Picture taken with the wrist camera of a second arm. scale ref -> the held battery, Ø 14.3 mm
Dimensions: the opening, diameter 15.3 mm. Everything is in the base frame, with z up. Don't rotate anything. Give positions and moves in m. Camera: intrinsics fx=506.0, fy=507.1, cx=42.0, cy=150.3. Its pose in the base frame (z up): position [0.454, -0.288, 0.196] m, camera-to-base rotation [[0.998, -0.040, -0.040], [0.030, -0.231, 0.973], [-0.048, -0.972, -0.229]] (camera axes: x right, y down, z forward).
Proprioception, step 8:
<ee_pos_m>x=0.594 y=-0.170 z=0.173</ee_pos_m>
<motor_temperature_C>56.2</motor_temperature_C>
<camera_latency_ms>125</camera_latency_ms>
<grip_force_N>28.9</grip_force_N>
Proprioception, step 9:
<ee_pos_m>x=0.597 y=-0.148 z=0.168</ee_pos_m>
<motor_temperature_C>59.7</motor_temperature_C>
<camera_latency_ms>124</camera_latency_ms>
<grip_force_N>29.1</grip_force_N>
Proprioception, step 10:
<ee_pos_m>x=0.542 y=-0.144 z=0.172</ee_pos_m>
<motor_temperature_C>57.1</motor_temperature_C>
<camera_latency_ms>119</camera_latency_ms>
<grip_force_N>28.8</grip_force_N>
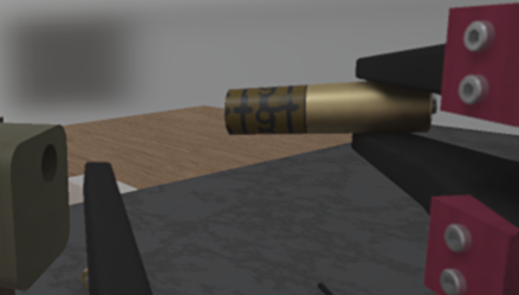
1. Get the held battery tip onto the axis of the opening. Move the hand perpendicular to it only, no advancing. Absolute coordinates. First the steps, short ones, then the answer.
Now at x=0.542 y=-0.144 z=0.172
Move by x=0.002 y=0.006 z=-0.022
x: 0.542 + 0.002 = 0.544
y: -0.144 + 0.006 = -0.138
z: 0.172 - 0.022 = 0.150
=> x=0.544 y=-0.138 z=0.150

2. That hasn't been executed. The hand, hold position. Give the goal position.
x=0.542 y=-0.144 z=0.172

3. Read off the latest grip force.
28.8 N
